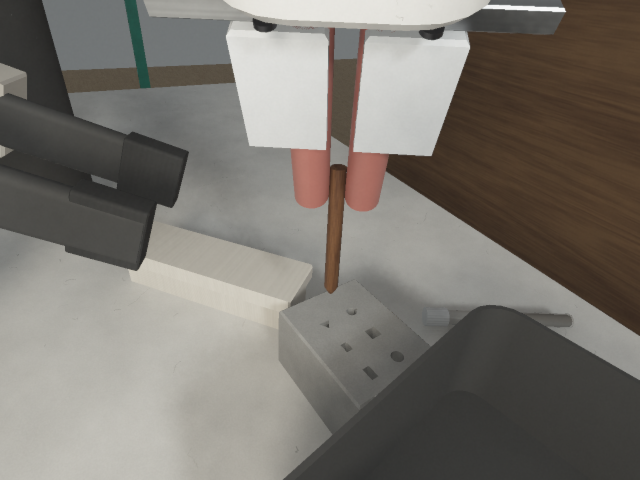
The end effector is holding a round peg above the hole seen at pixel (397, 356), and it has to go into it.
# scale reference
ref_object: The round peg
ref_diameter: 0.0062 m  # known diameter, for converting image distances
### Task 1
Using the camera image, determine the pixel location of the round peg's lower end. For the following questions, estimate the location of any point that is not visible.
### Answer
[330, 292]
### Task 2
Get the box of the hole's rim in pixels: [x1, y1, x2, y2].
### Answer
[390, 351, 404, 362]
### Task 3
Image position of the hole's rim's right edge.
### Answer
[404, 357]
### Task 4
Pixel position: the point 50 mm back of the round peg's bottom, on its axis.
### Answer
[336, 193]
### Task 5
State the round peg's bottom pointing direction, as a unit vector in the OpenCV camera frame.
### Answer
[-0.03, 0.84, 0.54]
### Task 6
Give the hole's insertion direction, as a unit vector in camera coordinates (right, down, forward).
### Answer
[-0.06, 0.83, 0.55]
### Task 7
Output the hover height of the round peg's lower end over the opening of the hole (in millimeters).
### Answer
35 mm
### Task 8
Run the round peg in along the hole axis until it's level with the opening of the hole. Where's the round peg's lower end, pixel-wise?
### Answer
[325, 343]
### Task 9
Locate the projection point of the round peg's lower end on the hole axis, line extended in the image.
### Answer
[410, 305]
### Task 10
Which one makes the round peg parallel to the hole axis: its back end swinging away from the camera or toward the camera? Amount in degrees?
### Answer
0 degrees
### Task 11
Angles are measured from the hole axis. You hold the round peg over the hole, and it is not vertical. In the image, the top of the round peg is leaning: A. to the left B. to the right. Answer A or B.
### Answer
A
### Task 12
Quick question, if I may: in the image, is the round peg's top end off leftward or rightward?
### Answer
It is off 2° leftward.
